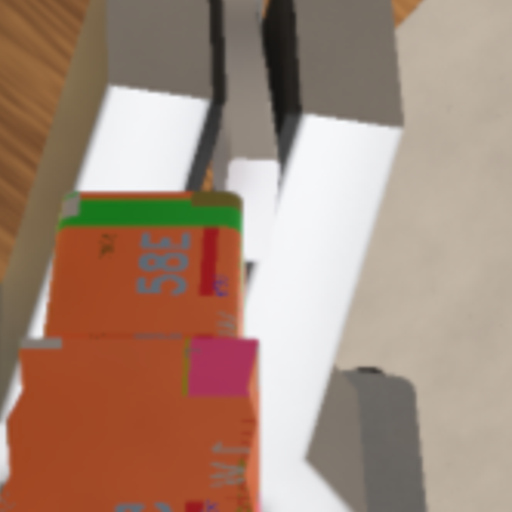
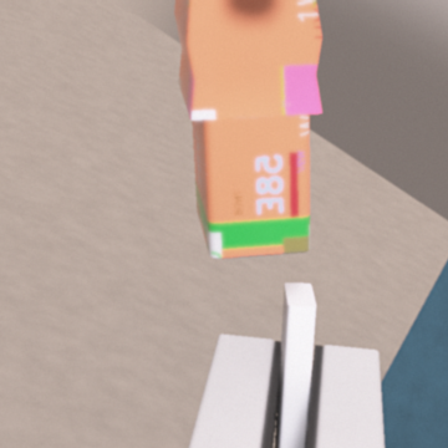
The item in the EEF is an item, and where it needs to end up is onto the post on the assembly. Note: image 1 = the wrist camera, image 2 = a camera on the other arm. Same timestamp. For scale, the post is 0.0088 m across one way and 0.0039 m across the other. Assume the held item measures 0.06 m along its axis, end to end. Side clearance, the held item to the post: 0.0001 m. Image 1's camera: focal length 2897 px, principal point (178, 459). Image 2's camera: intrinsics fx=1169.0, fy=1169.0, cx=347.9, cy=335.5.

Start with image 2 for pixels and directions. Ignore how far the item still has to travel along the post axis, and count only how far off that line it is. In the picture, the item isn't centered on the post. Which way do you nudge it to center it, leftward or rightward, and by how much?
Rightward, 7 mm
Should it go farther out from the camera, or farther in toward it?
Farther out from the camera, 2 mm.
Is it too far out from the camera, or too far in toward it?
Too far in toward the camera, 2 mm.
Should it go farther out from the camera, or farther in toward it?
Farther out from the camera, 2 mm.
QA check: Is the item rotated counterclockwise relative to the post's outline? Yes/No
Yes
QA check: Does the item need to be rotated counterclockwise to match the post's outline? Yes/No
No
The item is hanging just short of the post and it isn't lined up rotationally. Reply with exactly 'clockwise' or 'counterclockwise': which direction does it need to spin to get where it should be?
clockwise
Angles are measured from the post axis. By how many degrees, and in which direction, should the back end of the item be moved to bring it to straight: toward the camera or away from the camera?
3°, away from the camera
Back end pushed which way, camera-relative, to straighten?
Away from the camera.
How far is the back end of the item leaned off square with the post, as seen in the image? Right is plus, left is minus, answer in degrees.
-4°
